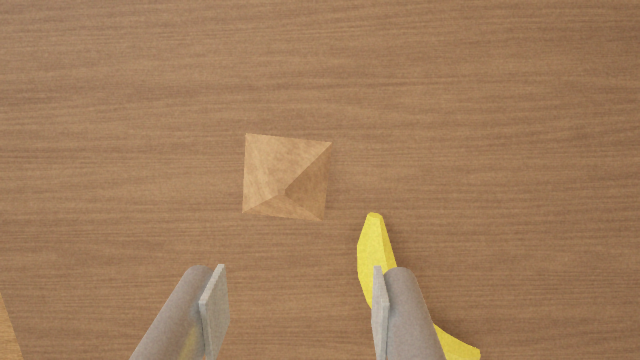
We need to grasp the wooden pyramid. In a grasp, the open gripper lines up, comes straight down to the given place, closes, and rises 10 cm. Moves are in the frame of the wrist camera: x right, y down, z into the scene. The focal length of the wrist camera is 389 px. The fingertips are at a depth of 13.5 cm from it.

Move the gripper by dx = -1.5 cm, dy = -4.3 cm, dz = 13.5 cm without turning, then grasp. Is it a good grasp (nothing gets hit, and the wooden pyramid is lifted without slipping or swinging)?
No.

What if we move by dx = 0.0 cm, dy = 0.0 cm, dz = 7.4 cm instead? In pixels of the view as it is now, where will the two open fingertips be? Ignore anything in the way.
(260, 253) and (353, 253)

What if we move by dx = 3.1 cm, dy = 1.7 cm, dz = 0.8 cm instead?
(317, 332) and (454, 334)

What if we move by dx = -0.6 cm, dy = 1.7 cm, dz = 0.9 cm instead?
(216, 330) and (351, 332)

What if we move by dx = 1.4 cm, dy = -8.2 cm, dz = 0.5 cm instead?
(271, 61) and (410, 61)
